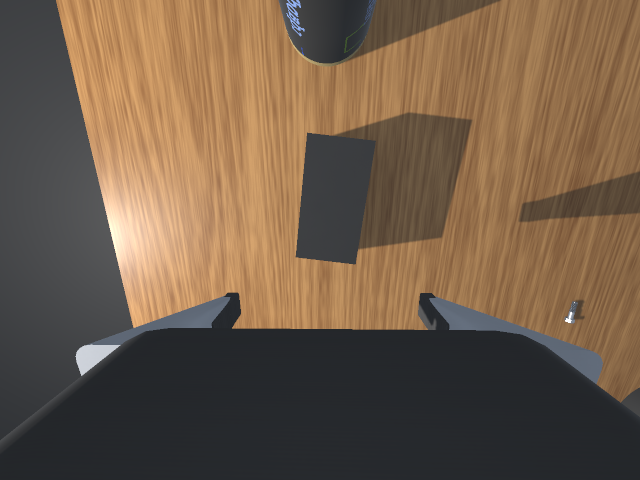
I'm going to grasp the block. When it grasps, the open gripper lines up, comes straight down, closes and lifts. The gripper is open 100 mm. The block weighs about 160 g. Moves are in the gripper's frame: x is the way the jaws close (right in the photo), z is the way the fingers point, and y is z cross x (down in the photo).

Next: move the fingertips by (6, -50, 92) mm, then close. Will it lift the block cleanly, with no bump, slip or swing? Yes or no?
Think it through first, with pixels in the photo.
Open fingertips: (279, 201) and (390, 199)
Their height above the table: 6 mm
Way in: clear.
The fingers overlap it by 33 mm from their tips.
Width at the pads: 50 mm
Once gripped, the pads press on it about 5° from head-on.
Weight: about 160 g
Center of mass: (332, 201), 1 mm horizontally from the middle of where it's gripped
The pads can hold that.
Answer: Yes

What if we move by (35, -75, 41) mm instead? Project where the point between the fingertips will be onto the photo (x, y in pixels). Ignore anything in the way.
(381, 167)

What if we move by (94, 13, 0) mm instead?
(496, 325)

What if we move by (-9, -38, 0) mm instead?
(310, 237)

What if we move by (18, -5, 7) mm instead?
(359, 289)

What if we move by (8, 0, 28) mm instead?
(340, 282)

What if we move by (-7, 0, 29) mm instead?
(317, 281)

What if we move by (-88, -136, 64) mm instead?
(200, 80)

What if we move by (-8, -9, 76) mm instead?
(318, 248)
